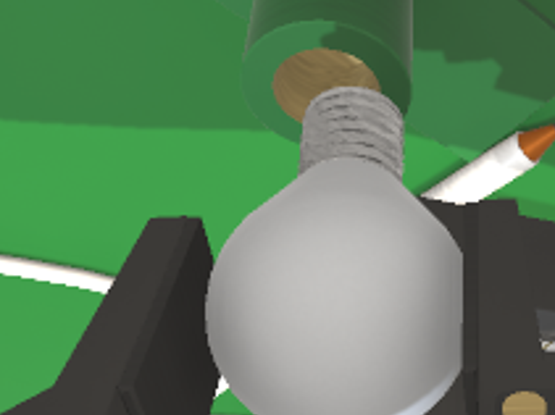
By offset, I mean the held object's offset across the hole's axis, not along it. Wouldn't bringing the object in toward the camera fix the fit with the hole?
Yes
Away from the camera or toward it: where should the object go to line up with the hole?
Toward it
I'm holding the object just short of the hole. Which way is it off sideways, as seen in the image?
Right.
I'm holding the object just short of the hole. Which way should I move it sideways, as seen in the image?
Left.
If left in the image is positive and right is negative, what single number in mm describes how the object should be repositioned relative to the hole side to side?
+4.9 mm
